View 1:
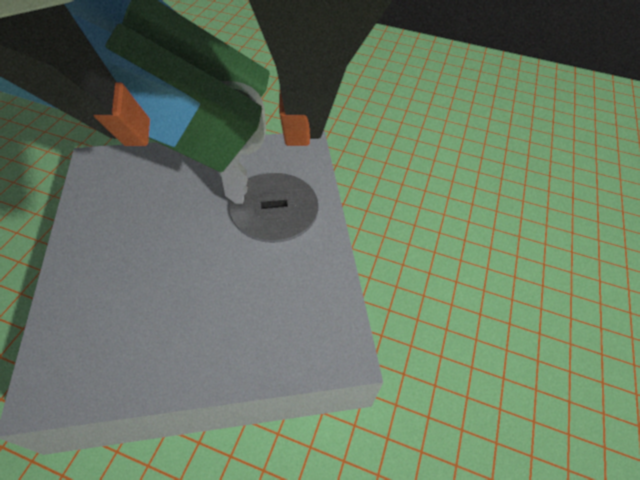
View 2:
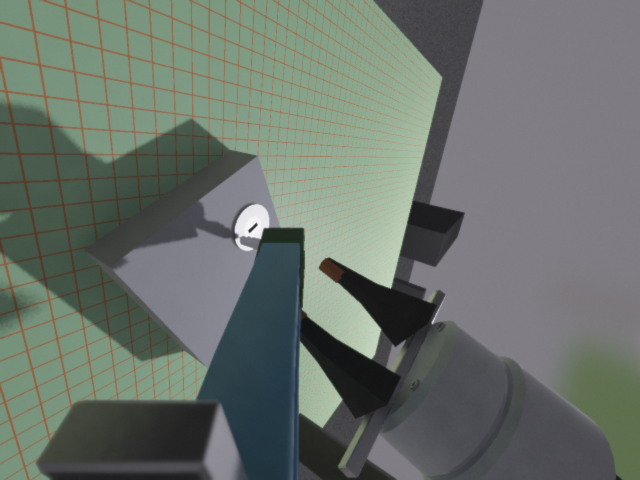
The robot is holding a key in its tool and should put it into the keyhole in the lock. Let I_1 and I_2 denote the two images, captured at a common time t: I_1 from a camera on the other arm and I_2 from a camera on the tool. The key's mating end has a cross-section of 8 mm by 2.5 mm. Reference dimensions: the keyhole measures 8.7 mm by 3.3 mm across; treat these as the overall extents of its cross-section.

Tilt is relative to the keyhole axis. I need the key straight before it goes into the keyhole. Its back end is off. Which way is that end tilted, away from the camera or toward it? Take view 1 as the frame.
Away from the camera.
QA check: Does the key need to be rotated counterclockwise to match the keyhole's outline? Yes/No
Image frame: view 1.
Yes
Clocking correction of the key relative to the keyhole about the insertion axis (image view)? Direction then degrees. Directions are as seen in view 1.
CCW 12 deg
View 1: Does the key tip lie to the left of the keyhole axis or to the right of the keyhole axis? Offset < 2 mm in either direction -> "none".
left
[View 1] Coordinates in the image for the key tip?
[239, 200]
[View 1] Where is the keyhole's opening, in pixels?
[274, 204]
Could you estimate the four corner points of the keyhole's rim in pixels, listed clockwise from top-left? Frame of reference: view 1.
[260, 201], [287, 199], [288, 206], [261, 209]
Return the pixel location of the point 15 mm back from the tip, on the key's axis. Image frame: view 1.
[233, 163]
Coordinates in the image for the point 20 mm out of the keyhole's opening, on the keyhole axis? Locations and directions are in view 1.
[270, 158]
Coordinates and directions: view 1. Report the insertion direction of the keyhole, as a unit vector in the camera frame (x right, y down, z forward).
[-0.04, 0.59, 0.81]
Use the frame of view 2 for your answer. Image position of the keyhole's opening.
[252, 227]
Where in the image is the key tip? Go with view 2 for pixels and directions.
[241, 238]
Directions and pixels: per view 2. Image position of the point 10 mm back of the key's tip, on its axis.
[253, 242]
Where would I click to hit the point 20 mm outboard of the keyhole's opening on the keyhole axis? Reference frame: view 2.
[278, 237]
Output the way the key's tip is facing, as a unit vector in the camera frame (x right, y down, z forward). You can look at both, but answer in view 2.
[-0.82, -0.22, 0.53]
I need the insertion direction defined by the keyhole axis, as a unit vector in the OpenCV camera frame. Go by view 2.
[-0.84, -0.29, 0.47]
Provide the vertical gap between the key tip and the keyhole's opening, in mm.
1.4 mm
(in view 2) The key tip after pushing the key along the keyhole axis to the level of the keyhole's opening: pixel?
[239, 237]
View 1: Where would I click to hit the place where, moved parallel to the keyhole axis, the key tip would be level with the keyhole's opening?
[240, 203]
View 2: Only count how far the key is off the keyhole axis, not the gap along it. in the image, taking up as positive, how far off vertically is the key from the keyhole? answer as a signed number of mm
-8.1 mm
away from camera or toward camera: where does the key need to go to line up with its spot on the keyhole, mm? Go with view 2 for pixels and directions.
away from camera, 7.5 mm
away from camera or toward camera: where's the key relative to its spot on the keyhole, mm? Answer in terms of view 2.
toward camera, 7.5 mm
